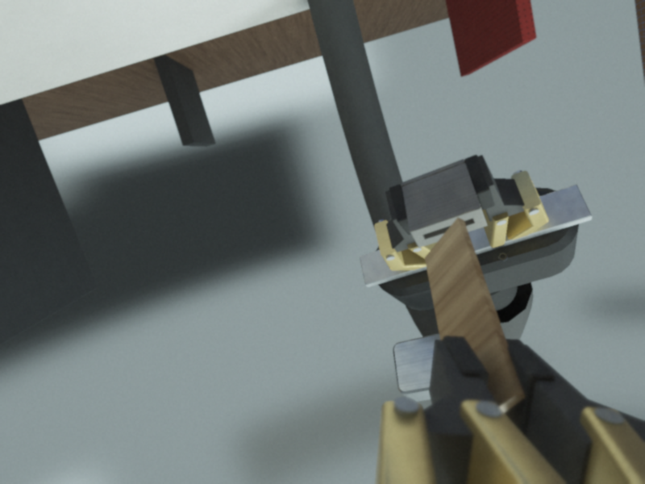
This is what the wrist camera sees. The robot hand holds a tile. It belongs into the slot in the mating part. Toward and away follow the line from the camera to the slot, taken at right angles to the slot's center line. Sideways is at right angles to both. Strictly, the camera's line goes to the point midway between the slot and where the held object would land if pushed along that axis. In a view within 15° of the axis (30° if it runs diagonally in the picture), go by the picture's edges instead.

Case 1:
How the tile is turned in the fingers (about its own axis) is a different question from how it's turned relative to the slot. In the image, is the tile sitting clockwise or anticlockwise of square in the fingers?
clockwise

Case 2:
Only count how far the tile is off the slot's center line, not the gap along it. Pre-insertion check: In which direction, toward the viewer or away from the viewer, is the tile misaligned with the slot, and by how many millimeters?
Toward the viewer, 13.8 mm

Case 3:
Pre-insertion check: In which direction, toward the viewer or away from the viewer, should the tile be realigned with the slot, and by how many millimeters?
Away from the viewer, 13.8 mm

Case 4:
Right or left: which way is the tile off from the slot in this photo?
It's off to the left.

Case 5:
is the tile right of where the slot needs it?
no

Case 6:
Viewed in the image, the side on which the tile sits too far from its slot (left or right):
Left

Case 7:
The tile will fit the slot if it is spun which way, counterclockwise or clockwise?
clockwise

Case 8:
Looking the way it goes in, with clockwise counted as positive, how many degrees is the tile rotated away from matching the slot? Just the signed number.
-36

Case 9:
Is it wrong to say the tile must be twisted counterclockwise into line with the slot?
Yes

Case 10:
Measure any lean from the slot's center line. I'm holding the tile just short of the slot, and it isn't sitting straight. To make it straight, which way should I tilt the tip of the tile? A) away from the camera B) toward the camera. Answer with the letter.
B

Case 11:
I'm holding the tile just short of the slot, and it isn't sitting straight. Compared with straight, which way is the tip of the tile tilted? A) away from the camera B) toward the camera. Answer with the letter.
A

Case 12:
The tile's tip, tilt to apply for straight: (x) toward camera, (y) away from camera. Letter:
x
